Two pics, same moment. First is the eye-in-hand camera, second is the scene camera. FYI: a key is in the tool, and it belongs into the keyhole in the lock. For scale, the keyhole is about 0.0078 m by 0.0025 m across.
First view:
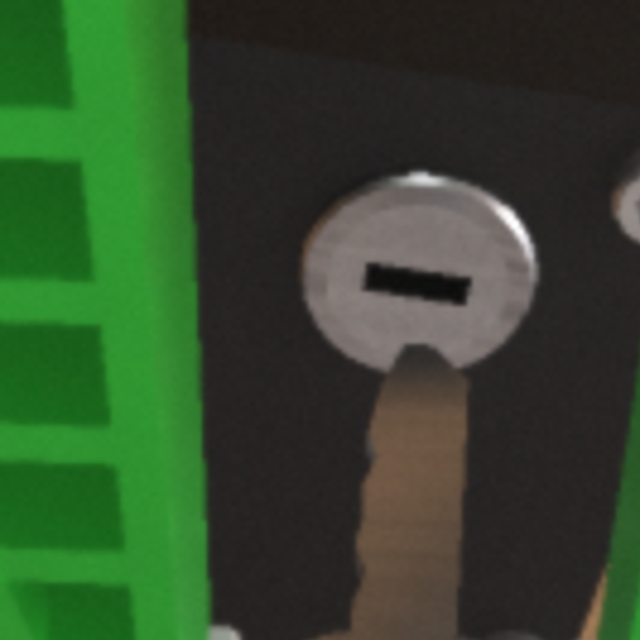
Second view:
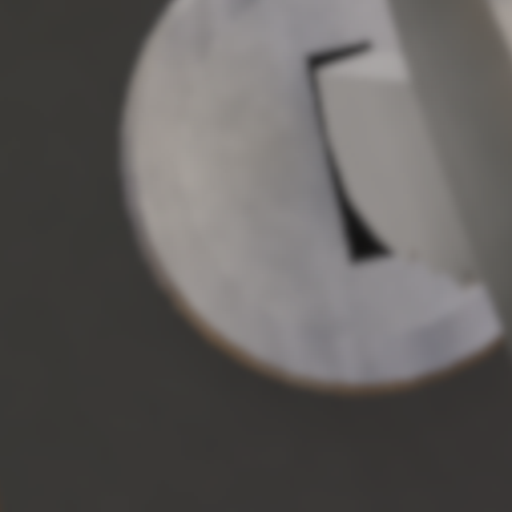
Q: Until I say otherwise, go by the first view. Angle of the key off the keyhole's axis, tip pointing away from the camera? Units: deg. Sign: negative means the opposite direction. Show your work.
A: If it were straight, the key would be seen about 44° from end-on
It's seen about 44° from end-on
Its tail end leans 44 - 44 = 0°
Final answer: 0

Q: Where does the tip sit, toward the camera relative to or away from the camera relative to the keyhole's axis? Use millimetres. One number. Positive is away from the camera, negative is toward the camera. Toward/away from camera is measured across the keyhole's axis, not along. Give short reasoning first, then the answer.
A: Tip at (418, 356), keyhole at (416, 283)
Gap along the axis ≈ 7.9 mm
Pushed straight in, it lands at (423, 272)
Its miss has a component of 11.5 px toward the camera
Scale that way ≈ 11.57 px/mm
Offset = 11.5 / 11.57 = 1.0 mm
Final answer: -1.0

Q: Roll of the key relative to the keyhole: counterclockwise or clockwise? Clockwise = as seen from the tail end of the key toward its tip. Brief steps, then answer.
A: Across its tip, its midline runs from (403, 355) to (433, 356)
Matched to the keyhole, that would run from (403, 353) to (433, 358)
So it's rolled about 8° counterclockwise
Final answer: counterclockwise

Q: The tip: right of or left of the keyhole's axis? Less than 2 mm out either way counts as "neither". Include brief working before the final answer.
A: Tip at (418, 356), keyhole at (416, 283)
Gap along the axis ≈ 7.9 mm
Pushed straight in, it lands at (423, 272)
Its miss has a component of 5.8 px right
Scale that way ≈ 13.7 px/mm
Offset = 5.8 / 13.7 = 0.4 mm
Final answer: neither

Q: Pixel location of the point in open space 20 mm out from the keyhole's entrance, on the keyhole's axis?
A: (404, 500)

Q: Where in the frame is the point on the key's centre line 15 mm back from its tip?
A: (408, 522)

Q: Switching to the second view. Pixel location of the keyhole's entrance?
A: (360, 152)

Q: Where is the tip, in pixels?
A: (365, 157)

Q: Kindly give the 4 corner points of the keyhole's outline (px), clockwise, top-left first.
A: (303, 54), (370, 40), (416, 251), (349, 266)

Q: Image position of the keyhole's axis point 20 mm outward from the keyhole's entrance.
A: (455, 171)

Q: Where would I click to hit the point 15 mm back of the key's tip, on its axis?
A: (438, 172)

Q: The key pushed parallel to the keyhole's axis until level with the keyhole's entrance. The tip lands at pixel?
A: (330, 151)
